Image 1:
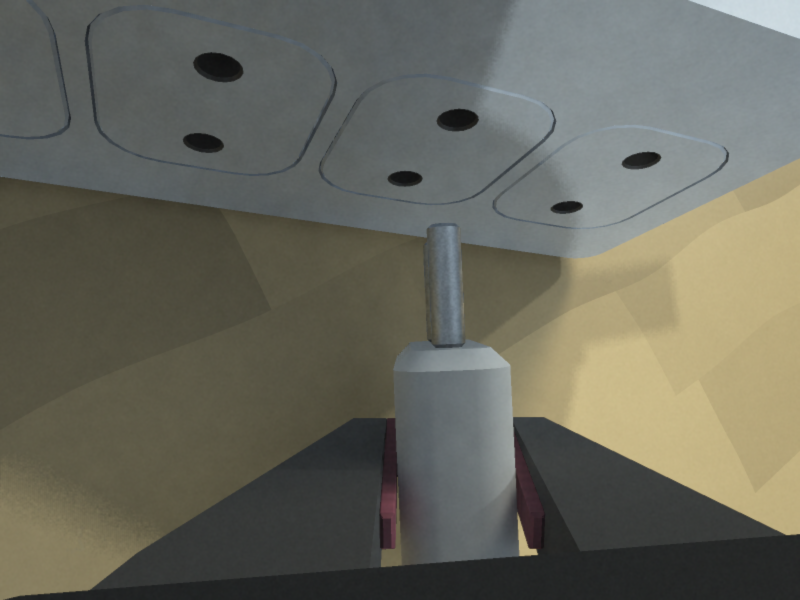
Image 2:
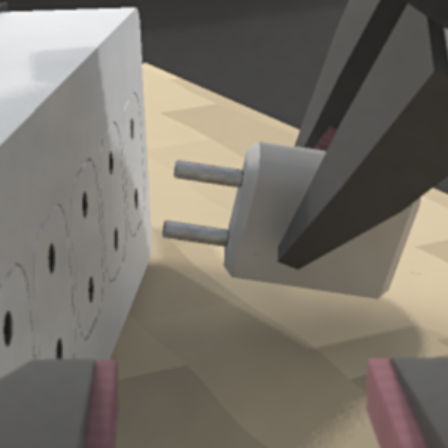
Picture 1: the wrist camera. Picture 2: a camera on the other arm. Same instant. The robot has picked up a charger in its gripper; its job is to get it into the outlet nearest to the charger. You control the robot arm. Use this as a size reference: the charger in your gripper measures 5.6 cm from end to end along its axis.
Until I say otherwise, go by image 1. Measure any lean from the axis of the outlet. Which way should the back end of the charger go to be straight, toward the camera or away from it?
Toward the camera, by 14°.
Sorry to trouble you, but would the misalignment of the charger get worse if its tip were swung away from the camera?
No
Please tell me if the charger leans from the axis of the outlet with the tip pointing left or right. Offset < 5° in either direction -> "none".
none
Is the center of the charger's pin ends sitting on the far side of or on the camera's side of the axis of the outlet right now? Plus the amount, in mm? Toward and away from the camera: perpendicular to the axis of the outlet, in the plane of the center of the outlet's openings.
far side, 1 mm
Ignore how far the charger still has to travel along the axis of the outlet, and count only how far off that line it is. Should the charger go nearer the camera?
Yes
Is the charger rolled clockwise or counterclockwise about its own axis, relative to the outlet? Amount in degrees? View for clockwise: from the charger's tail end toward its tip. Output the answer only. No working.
counterclockwise, 23°
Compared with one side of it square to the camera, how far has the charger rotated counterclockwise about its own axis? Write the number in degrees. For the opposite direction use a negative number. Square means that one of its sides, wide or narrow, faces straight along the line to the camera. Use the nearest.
-3
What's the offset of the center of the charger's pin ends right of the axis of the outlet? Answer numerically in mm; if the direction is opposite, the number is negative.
1
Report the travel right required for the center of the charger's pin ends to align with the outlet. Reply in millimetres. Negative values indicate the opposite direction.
-1
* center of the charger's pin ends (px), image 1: [439, 234]
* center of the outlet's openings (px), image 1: [429, 152]
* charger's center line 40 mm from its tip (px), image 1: [452, 511]
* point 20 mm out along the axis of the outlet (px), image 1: [431, 279]
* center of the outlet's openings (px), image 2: [113, 201]
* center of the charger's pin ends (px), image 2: [168, 199]
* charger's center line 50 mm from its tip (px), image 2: [376, 230]
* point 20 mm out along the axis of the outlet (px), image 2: [197, 200]
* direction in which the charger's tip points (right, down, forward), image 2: [-0.99, -0.15, -0.03]
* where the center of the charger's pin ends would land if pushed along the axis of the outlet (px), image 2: [114, 199]
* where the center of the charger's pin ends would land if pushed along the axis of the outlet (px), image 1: [437, 154]
